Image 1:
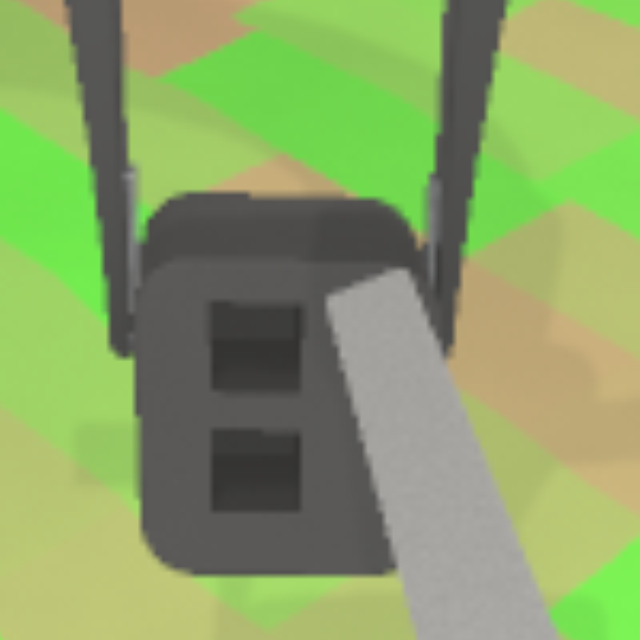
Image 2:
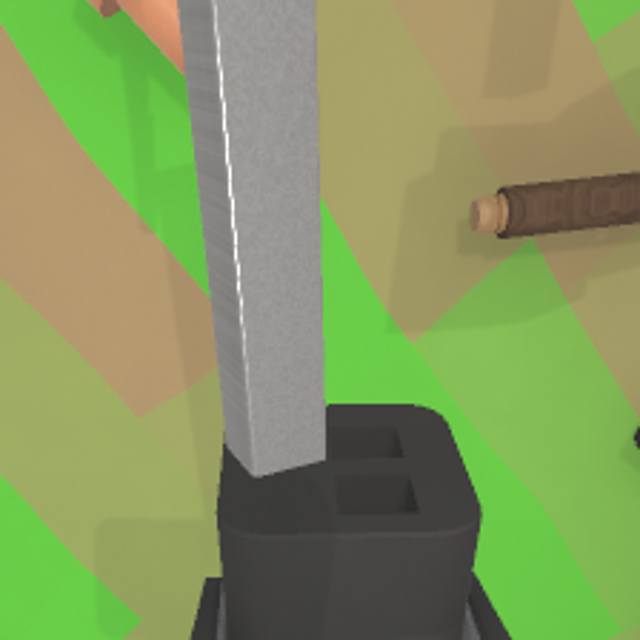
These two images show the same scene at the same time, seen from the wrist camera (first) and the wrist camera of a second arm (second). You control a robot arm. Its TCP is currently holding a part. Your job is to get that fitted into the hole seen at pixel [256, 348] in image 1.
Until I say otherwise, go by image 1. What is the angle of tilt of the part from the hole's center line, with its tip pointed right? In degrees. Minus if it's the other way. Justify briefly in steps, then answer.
Tip at (380, 321)
50 mm back along its center line: (442, 503)
If it were straight, that would be at (424, 497)
The difference has a component of 17.6 px right
At about 11.02 px/mm, that's 17.6 / 11.02 = 1.6 mm
Its rear end leans asin(1.6 / 50) = 2° that way, so its tip points left
Final answer: -2

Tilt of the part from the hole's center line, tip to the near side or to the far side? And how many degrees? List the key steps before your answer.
Tip at (380, 321)
50 mm back along its center line: (442, 503)
If it were straight, that would be at (424, 497)
The difference has a component of 8.8 px to the far side
At about 10.18 px/mm, that's 8.8 / 10.18 = 0.9 mm
Its rear end leans asin(0.9 / 50) = 1° that way, so its tip points to the near side
Final answer: 1° to the near side

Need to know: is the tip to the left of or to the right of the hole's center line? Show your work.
Tip at (380, 321), hole at (256, 348)
Gap along the axis ≈ 10.6 mm
Pushed straight in, it lands at (373, 293)
Its miss has a component of 124.1 px right
Scale that way ≈ 8.3 px/mm
Offset = 124.1 / 8.3 = 15.0 mm
Final answer: right

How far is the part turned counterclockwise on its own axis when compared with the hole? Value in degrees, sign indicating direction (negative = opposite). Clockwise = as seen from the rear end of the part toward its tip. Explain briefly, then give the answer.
Across its tip, its midline runs from (339, 337) to (421, 305)
Matched to the hole, that would run from (337, 321) to (423, 322)
So it's rolled about 23° counterclockwise
Final answer: 23

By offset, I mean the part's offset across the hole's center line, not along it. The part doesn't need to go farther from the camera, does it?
Yes, it does.

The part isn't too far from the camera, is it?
No, it isn't.
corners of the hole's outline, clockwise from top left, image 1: (208, 301), (302, 304), (301, 393), (210, 391)
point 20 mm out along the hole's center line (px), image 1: (259, 407)
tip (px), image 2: (275, 451)
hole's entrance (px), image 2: (375, 493)
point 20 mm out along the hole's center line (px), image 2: (383, 357)
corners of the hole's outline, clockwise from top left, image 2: (334, 474), (408, 473), (419, 513), (339, 515)
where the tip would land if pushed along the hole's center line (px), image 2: (277, 522)
